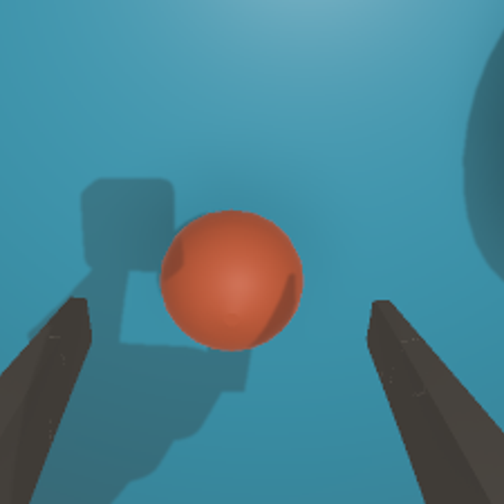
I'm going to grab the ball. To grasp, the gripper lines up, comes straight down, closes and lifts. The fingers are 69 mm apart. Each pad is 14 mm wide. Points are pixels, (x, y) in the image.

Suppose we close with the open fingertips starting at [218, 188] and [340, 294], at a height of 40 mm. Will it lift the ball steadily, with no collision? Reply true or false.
false
